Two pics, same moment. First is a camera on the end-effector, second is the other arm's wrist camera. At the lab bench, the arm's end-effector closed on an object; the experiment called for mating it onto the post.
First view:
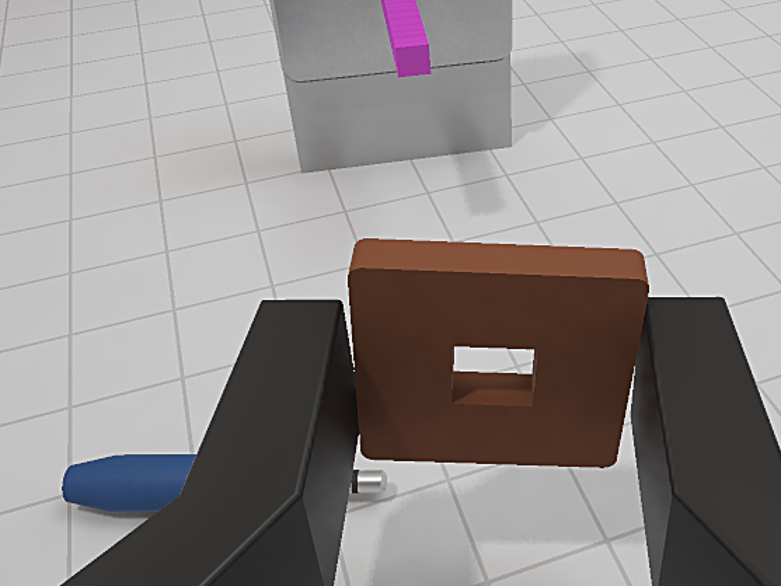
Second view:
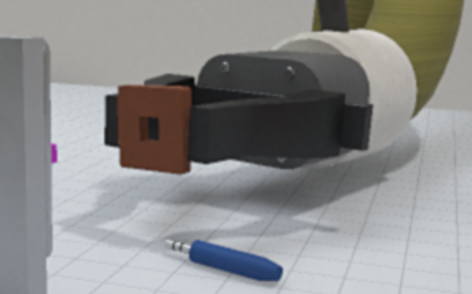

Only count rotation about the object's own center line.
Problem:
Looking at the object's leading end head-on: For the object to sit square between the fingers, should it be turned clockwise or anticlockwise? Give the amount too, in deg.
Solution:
4 degrees clockwise
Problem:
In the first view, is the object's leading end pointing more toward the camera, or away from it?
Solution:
away
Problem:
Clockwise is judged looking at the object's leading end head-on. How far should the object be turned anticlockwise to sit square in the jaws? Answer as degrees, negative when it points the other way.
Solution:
-4
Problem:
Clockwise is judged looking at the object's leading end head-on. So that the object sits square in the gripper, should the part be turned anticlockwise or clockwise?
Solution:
clockwise
